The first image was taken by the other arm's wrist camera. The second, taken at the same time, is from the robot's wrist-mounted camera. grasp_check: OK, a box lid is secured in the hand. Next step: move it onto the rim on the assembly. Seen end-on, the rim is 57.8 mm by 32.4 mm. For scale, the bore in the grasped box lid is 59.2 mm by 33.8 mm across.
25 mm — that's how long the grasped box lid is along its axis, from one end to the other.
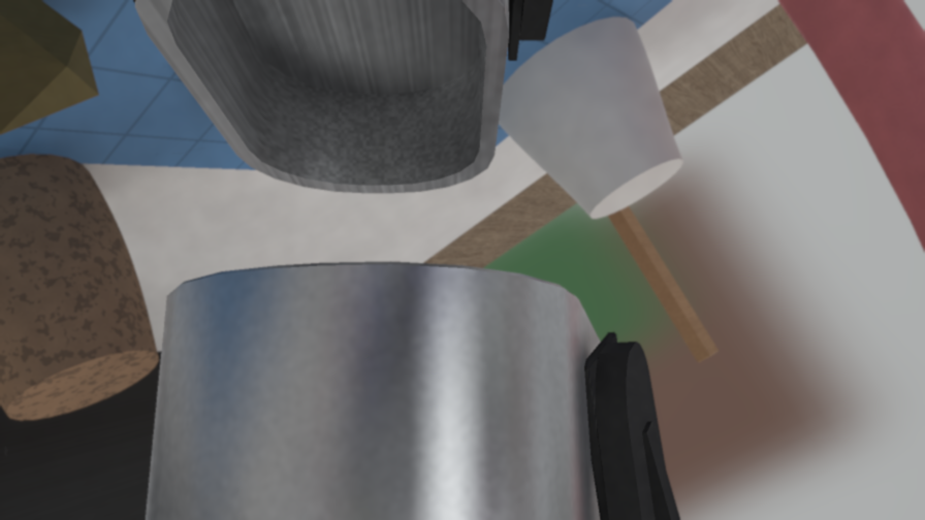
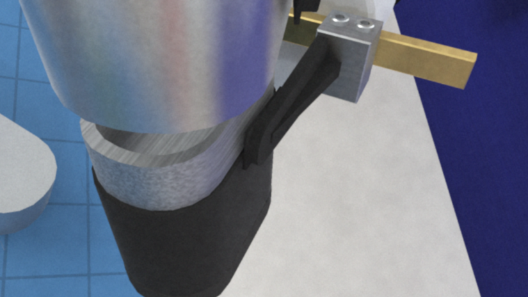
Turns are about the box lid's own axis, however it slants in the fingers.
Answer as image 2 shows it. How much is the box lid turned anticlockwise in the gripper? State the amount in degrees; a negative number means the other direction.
-11
